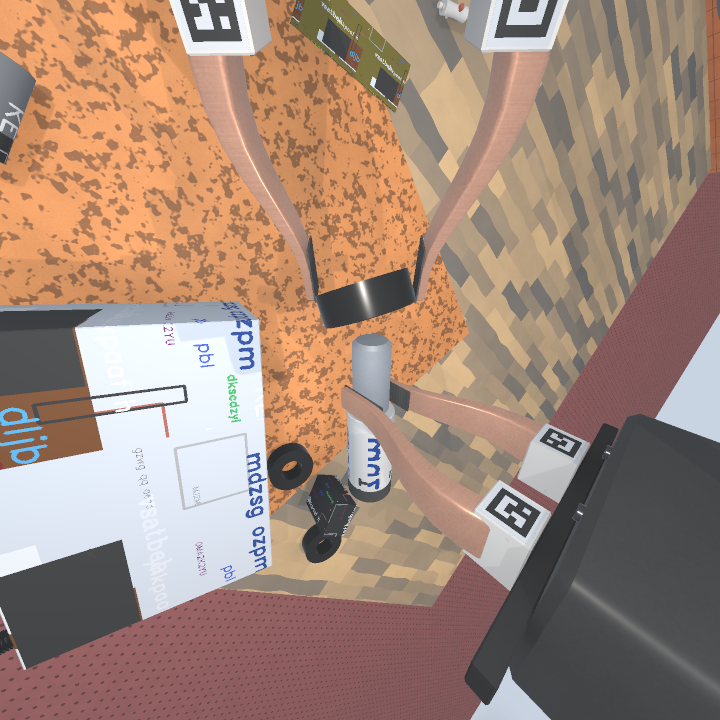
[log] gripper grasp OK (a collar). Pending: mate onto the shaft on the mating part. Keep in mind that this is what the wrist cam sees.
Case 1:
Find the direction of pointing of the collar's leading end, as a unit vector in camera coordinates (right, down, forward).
[0.29, 0.93, 0.21]
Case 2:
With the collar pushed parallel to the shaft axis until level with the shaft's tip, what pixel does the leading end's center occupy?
(369, 338)
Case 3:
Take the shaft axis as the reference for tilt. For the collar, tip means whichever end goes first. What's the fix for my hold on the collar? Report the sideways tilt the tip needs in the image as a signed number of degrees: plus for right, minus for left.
-17°
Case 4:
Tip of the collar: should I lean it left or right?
Left.
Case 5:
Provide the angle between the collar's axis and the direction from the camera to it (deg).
85°
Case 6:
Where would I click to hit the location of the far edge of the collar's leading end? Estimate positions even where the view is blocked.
(372, 309)
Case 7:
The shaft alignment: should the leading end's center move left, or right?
right
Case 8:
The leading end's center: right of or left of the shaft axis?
left
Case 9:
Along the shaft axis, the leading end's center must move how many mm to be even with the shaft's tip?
13 mm
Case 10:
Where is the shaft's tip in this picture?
(371, 339)
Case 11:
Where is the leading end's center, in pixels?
(370, 313)
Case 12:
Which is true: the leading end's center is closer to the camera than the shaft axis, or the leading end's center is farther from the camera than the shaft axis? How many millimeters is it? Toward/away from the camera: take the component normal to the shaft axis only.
farther, 2 mm
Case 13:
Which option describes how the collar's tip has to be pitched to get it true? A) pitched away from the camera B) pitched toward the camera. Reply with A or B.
A
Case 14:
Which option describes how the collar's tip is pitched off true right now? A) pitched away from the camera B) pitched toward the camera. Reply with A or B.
B
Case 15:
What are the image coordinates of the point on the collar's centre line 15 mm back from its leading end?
(361, 284)
